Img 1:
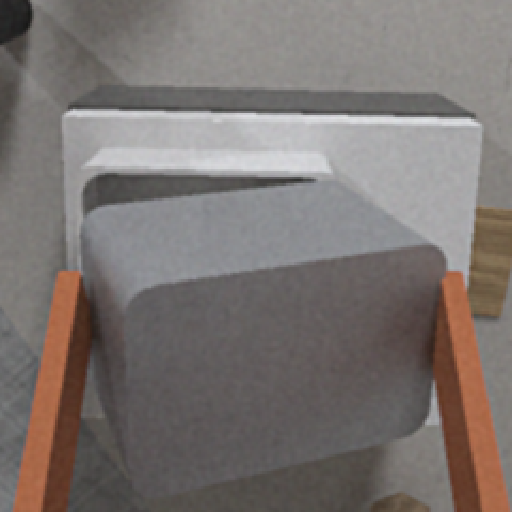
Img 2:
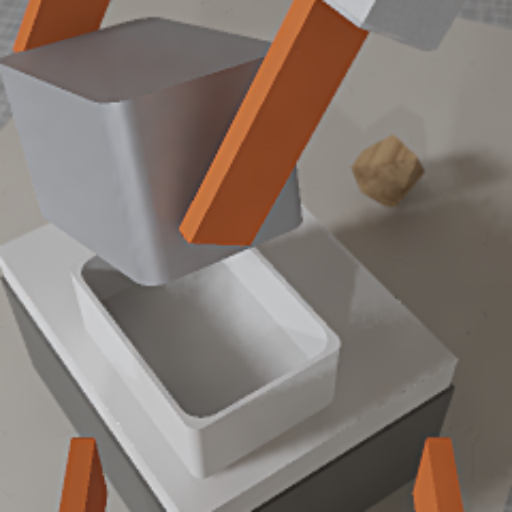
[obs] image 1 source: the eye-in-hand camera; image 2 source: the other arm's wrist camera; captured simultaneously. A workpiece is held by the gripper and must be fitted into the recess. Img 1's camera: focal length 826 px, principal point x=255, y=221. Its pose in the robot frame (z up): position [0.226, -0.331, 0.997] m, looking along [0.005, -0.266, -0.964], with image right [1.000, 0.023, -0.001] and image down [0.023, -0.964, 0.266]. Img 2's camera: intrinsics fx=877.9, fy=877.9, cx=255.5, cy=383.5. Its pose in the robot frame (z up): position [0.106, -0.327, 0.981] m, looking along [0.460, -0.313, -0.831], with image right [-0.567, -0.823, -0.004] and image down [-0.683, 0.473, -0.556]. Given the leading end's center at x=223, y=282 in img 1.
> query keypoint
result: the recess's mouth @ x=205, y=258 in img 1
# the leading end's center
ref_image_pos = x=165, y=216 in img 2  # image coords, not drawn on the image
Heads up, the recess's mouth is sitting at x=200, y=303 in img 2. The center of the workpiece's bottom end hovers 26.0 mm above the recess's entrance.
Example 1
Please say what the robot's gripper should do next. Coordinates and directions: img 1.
Tilt the workpiece's rear end 23° left and 3° closer to the camera, pivoting on its leading end. Shift the workpiece 4.2 mm left and 4.4 mm farther from the camera. Then guide it straight in.

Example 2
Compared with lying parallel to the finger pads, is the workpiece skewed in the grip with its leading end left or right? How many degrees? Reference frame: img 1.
22° left

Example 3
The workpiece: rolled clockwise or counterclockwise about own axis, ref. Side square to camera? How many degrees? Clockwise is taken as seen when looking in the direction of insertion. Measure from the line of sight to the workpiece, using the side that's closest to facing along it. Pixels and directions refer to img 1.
35° clockwise

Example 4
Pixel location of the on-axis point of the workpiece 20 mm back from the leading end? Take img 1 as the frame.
x=263, y=333

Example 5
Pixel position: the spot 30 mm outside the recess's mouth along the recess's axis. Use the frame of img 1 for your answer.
x=196, y=309

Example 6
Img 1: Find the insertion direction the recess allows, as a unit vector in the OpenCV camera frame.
[0.00, -0.27, 0.96]

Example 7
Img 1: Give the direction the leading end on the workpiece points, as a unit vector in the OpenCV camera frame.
[-0.37, -0.35, 0.86]

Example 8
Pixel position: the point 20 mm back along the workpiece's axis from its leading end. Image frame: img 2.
x=145, y=119

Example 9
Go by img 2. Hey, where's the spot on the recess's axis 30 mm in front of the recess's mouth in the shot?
x=192, y=208

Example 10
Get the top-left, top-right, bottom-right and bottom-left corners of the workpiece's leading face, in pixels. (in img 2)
x=35, y=211, x=177, y=160, x=312, y=221, x=148, y=291

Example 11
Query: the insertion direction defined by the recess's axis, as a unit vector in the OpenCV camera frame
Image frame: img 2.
[0.00, 0.56, 0.83]

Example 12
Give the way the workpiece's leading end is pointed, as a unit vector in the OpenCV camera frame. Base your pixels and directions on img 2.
[0.13, 0.82, 0.56]

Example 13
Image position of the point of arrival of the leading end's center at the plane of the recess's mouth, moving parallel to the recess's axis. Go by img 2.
x=175, y=298

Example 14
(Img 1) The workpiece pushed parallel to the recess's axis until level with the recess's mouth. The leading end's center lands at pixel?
x=227, y=242

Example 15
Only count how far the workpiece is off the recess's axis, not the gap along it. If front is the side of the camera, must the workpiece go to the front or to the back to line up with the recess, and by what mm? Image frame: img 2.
To the front, 2.4 mm.

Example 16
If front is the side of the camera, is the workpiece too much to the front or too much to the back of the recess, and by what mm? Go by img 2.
Too much to the back, 2.4 mm.
